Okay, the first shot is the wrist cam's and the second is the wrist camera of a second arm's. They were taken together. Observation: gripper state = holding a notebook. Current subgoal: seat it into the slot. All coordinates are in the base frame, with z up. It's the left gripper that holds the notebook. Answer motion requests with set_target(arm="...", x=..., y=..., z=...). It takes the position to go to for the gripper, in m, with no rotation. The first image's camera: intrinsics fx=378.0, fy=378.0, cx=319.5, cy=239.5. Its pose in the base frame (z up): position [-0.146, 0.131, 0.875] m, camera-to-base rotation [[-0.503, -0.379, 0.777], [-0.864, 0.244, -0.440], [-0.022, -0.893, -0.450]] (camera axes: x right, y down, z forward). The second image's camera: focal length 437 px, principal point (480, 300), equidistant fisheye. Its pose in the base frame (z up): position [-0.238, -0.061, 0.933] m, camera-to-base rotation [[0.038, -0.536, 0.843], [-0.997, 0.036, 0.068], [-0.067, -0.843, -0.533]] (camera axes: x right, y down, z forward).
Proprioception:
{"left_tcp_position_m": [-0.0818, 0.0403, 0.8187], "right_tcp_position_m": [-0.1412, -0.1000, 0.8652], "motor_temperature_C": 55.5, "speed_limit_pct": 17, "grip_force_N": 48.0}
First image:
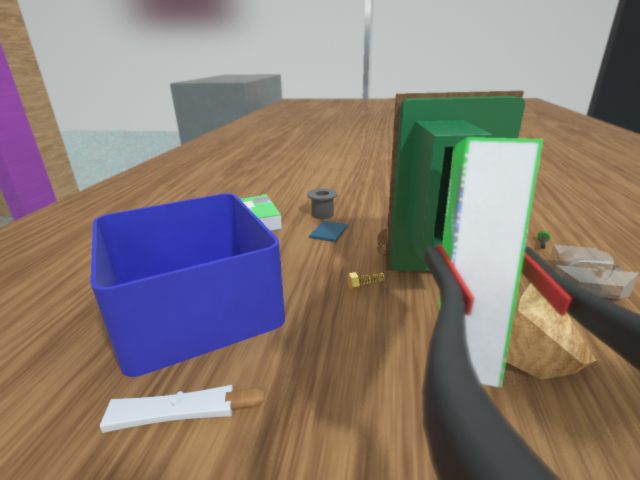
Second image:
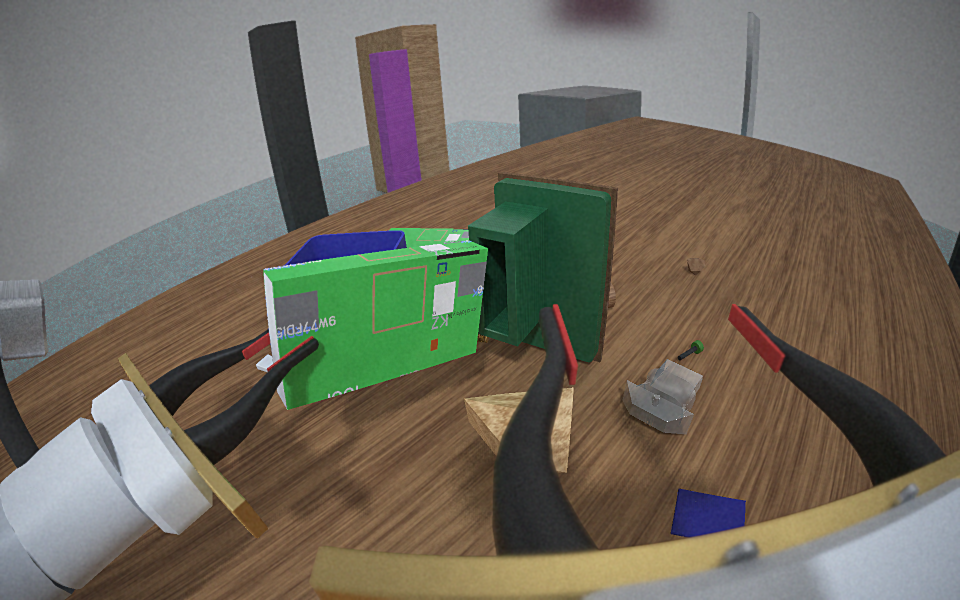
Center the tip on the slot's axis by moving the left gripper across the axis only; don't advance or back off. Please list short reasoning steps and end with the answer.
Now at [-0.0818, 0.0403, 0.8187]
Move by [-0.0010, -0.0018, -0.0048]
x: -0.0818 - 0.0010 = -0.0828
y: 0.0403 - 0.0018 = 0.0385
z: 0.8187 - 0.0048 = 0.8139
=> set_target(arm="left", x=-0.0828, y=0.0385, z=0.8139)

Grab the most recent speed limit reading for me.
17%

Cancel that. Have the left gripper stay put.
set_target(arm="left", x=-0.0818, y=0.0403, z=0.8187)
